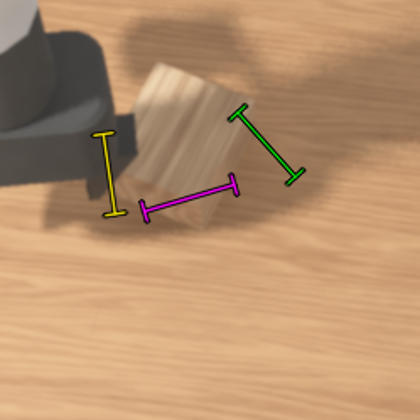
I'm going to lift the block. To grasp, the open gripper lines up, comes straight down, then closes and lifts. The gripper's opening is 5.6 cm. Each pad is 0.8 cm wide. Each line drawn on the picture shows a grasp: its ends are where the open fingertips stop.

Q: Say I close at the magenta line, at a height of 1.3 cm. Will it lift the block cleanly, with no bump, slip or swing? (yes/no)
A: no
